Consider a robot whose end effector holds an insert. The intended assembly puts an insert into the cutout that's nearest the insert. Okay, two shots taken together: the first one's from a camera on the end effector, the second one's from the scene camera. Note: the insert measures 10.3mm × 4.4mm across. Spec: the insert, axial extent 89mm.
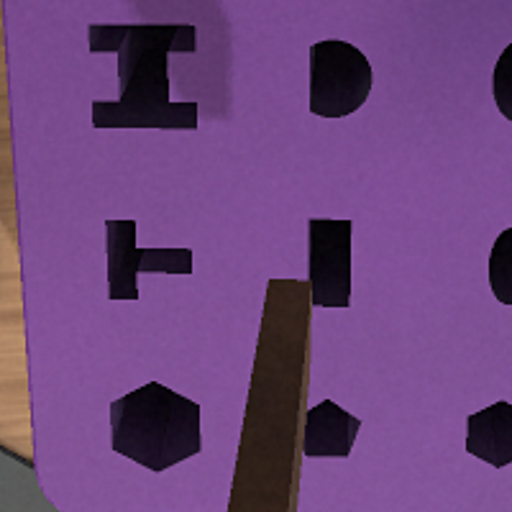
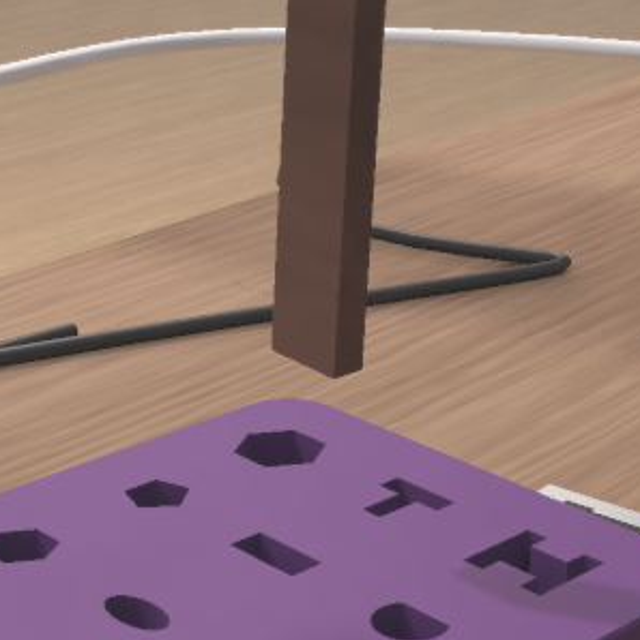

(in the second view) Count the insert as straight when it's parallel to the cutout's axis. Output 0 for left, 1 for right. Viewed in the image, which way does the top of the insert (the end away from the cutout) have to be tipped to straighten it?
0
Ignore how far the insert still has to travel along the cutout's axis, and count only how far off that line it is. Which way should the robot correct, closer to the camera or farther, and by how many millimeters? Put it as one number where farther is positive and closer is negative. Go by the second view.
-1 mm
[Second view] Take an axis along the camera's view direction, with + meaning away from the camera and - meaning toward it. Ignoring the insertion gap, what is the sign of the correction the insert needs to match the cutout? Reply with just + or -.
-
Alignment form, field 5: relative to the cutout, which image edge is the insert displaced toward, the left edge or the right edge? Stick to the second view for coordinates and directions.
Right edge
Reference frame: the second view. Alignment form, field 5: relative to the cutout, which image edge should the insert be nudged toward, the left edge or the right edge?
Left edge
